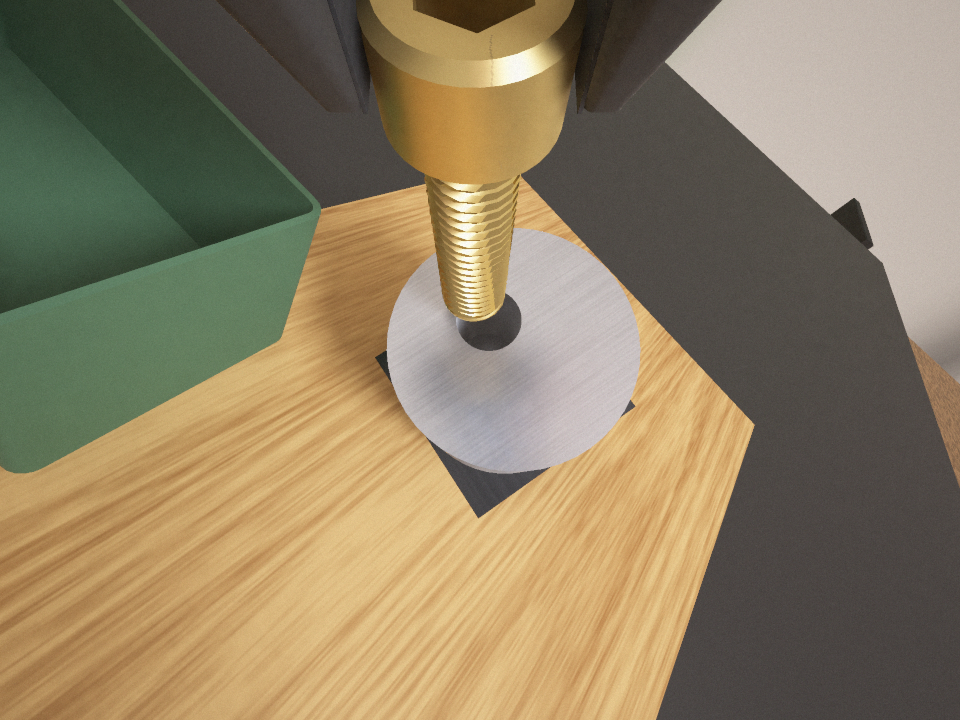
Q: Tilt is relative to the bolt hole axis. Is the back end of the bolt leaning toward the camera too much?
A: No
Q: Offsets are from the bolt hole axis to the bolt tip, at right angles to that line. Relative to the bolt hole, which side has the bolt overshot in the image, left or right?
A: Left
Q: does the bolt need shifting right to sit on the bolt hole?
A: yes
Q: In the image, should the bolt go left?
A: No
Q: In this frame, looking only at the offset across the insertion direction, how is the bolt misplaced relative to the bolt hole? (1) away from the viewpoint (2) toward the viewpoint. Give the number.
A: 1
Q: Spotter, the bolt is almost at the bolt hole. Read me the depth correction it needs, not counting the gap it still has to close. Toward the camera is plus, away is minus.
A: +5.6 mm
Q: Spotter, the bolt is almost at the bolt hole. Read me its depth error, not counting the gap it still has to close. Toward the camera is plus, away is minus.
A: -5.6 mm
